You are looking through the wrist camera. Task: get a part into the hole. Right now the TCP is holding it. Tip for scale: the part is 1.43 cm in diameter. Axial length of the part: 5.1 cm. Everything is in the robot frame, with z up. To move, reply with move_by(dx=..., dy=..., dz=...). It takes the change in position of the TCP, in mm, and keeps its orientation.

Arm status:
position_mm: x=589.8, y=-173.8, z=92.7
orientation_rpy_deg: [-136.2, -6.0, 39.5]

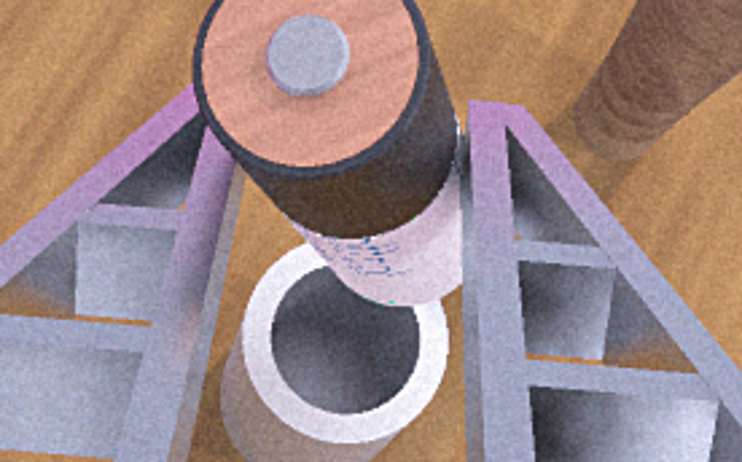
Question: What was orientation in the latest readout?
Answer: [-136.2, -6.0, 39.5]
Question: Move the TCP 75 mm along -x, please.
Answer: move_by(dx=-75.0, dy=0.0, dz=0.0)
